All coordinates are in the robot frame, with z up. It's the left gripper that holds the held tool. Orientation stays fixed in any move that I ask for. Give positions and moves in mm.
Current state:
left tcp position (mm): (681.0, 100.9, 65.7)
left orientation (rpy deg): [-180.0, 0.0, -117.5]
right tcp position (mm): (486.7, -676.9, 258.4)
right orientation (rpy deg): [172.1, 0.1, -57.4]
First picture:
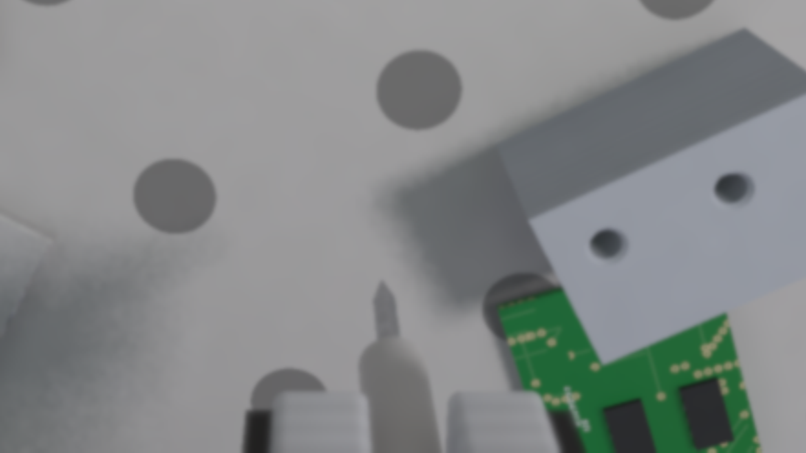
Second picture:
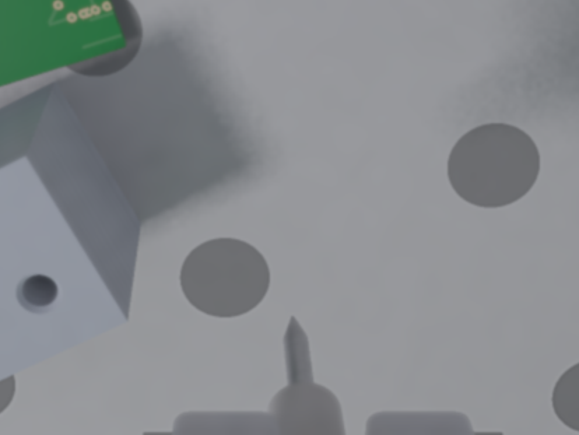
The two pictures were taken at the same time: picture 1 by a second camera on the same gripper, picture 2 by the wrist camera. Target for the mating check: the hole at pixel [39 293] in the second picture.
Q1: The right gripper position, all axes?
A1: (486.7, -676.9, 258.4)
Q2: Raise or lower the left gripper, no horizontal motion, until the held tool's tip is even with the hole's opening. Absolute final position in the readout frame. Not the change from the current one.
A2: (681.0, 100.9, 58.7)
